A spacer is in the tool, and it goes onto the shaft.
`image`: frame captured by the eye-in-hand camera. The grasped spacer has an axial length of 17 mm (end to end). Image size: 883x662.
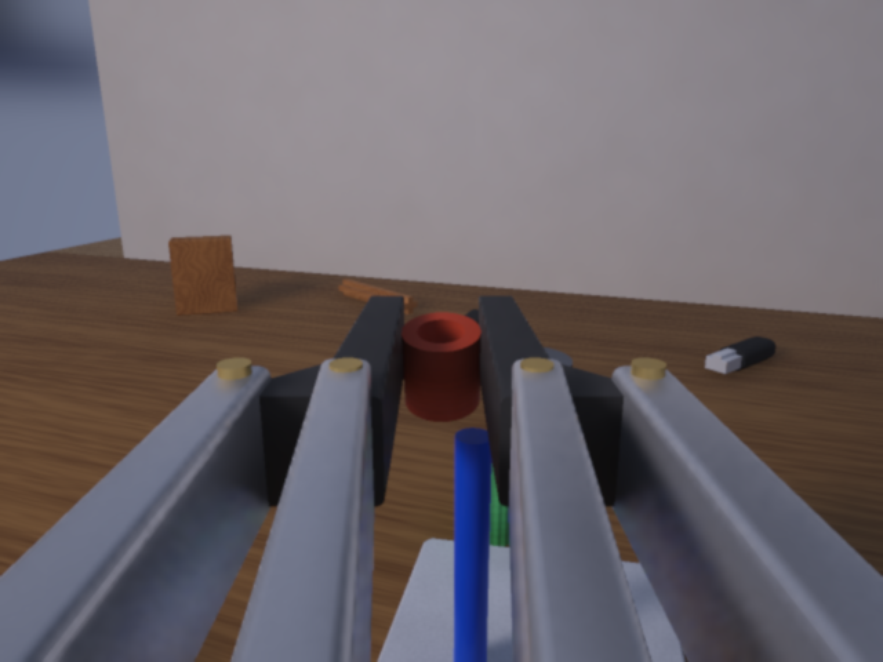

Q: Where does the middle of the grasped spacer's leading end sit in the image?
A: (442, 400)
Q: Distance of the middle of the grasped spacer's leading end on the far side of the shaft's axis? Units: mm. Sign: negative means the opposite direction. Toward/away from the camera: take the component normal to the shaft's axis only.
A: 4.4
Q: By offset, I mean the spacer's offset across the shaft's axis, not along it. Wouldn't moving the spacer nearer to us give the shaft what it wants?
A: Yes
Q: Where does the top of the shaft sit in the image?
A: (473, 435)
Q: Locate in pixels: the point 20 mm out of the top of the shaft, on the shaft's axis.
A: (475, 343)
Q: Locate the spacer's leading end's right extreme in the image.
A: (479, 400)
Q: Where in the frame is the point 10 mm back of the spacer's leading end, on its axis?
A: (441, 359)
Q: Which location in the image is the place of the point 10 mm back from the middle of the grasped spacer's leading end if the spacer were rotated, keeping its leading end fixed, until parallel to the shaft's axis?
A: (442, 355)
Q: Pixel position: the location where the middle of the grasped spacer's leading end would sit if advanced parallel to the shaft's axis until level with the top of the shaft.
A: (442, 426)
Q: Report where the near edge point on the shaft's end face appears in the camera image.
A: (474, 444)
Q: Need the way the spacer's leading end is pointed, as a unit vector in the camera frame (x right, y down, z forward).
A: [0.02, 0.87, 0.50]
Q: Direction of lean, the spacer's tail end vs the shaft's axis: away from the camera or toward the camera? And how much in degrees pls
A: Toward, 13 degrees
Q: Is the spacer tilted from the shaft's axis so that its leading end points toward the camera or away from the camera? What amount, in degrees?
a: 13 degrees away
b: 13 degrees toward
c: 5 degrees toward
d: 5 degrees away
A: a
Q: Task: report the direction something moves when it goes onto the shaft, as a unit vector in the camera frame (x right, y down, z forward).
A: [0.00, 0.96, 0.29]
